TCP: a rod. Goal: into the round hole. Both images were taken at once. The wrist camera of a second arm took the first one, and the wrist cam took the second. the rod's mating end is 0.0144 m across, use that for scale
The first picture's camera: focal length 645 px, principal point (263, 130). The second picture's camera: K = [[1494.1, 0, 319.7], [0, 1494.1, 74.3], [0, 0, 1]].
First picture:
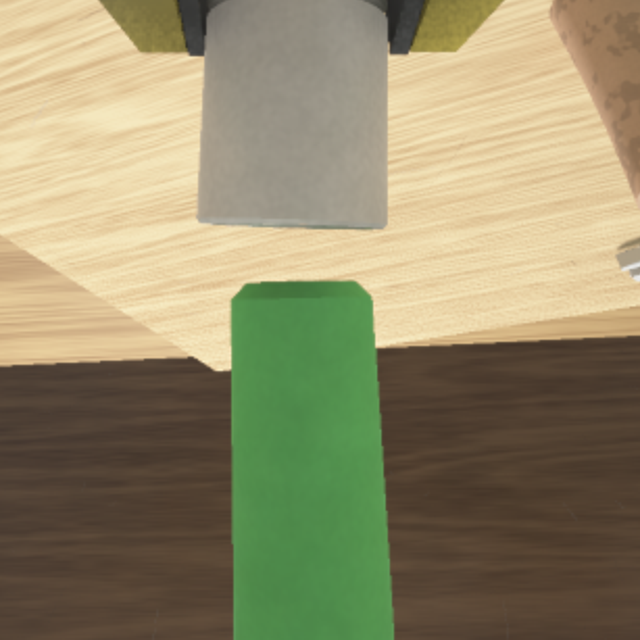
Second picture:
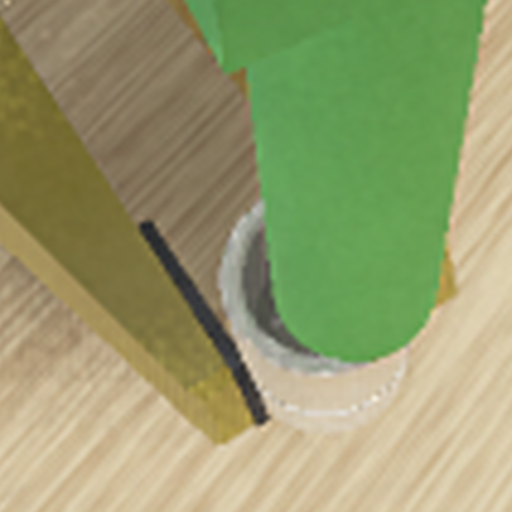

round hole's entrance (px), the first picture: (291, 226)
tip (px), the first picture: (300, 281)
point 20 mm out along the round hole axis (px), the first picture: (285, 443)
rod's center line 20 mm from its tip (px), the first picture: (308, 498)
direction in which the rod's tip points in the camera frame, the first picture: [-0.02, -0.97, 0.25]
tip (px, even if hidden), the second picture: (355, 288)
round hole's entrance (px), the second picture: (321, 274)
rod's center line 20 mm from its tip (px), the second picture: (357, 199)
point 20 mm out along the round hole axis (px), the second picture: (317, 212)
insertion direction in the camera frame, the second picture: [0.02, 0.37, 0.93]
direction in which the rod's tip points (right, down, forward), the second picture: [0.01, 0.46, 0.89]
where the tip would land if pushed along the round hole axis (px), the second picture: (354, 302)
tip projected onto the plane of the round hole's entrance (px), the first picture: (301, 227)

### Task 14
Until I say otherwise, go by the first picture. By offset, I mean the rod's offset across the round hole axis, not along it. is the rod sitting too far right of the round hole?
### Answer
yes

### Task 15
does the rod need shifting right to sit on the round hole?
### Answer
no

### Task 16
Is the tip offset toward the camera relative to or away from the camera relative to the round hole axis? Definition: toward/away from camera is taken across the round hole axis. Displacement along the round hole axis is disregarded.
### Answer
away

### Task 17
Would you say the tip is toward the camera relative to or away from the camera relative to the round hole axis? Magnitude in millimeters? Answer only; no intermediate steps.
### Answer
away, 3.9 mm
